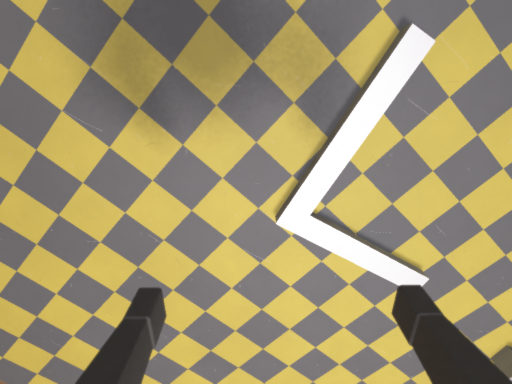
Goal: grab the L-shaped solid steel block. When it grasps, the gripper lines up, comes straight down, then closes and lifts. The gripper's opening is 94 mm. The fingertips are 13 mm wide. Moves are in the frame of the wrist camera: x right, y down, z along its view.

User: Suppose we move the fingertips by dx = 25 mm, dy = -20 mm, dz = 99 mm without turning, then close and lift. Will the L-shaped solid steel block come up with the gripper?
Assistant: No

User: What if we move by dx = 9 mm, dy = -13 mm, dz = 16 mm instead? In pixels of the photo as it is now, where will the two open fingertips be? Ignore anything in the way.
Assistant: [195, 261] and [396, 259]

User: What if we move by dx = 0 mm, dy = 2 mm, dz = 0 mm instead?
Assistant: [164, 307] and [393, 304]

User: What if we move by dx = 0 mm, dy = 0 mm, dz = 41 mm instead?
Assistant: [188, 273] and [357, 271]

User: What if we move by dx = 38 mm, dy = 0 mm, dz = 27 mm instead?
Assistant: [256, 281] and [443, 279]

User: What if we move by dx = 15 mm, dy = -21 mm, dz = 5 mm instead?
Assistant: [202, 249] and [421, 247]

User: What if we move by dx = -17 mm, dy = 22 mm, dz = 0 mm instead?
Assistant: [122, 355] and [351, 352]

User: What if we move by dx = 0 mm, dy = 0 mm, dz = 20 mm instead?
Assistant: [178, 286] and [373, 283]

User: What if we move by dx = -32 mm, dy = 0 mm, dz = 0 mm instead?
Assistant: [87, 302] and [317, 299]
